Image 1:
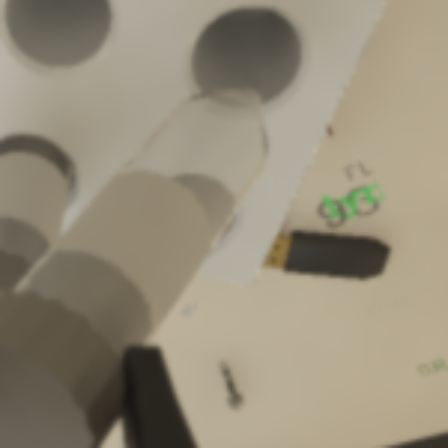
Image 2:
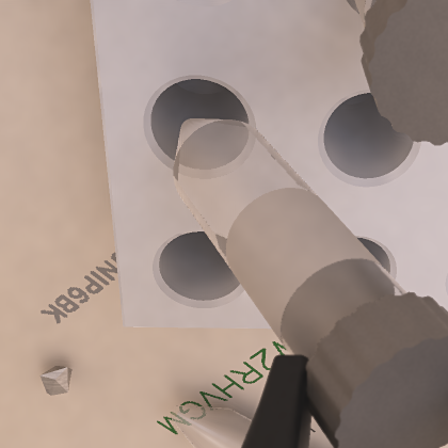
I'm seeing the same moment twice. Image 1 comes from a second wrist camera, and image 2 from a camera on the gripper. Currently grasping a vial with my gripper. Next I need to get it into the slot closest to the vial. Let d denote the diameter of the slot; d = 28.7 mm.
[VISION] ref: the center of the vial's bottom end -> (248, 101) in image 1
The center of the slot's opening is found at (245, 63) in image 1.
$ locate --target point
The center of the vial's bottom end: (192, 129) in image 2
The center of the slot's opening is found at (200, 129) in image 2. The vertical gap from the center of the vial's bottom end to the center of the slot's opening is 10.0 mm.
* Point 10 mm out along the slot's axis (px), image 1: (245, 82)
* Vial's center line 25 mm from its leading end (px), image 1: (213, 146)
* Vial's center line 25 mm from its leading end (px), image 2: (224, 170)
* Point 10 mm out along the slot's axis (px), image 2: (200, 145)
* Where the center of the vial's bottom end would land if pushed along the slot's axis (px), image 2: (192, 113)
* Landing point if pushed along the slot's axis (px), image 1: (248, 81)
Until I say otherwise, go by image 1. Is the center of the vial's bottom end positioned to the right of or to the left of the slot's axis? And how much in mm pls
0.5 mm right
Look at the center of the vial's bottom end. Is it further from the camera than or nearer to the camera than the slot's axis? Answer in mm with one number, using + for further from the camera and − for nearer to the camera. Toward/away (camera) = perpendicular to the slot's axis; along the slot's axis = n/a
5.2
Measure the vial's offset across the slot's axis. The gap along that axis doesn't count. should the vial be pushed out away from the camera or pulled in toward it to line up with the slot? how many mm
pulled in toward the camera, 5.2 mm
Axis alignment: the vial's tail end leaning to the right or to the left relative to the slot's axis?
Left
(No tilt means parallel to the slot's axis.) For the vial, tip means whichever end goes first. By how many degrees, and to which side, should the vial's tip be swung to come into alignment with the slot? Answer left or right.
19.7 degrees, left
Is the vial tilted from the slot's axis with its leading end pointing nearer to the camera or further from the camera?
Further
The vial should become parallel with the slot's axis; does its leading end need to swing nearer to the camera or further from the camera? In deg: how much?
4.8° nearer
